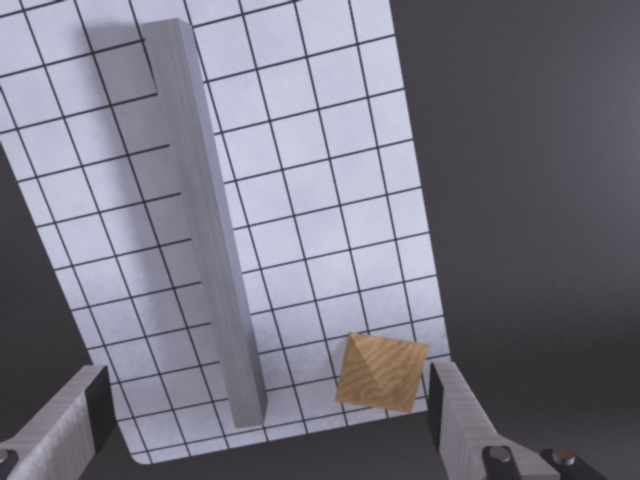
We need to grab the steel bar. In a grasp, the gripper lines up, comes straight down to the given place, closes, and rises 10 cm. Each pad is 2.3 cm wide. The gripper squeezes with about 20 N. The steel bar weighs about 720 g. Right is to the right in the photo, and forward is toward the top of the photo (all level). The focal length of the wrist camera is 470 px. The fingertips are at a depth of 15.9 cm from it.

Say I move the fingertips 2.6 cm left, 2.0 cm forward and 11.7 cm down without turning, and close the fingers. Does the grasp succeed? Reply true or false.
true
